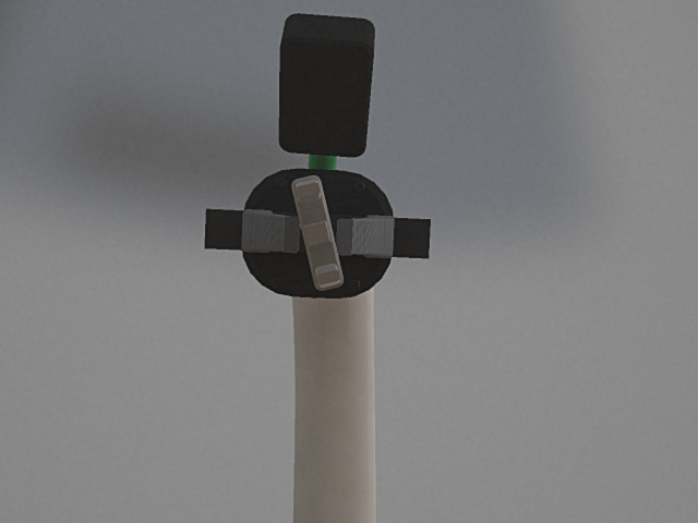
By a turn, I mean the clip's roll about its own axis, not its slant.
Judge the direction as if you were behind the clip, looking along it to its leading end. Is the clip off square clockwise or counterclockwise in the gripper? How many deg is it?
clockwise, 15.7°
